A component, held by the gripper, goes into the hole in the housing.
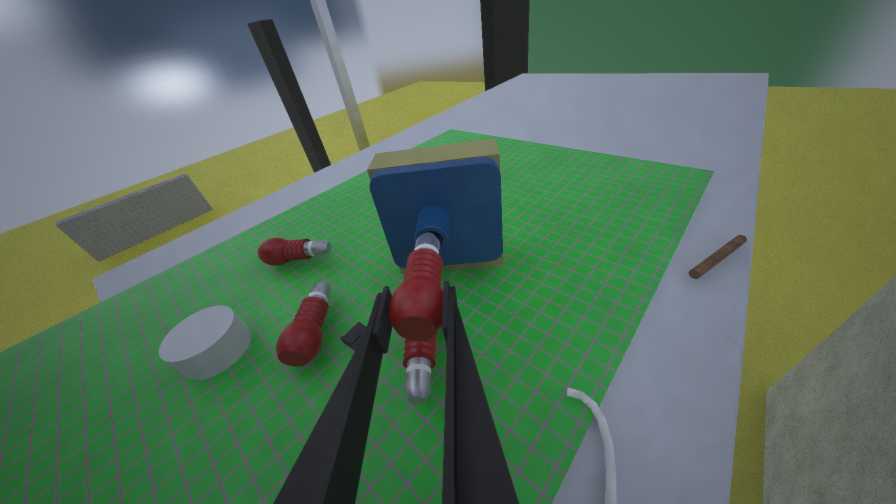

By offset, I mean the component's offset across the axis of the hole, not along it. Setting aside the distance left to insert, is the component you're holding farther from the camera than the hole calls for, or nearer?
Nearer

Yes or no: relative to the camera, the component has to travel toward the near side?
No

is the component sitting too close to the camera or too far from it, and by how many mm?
too close to the camera, 7 mm

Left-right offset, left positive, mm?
2 mm

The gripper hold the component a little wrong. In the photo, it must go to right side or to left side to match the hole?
Right side
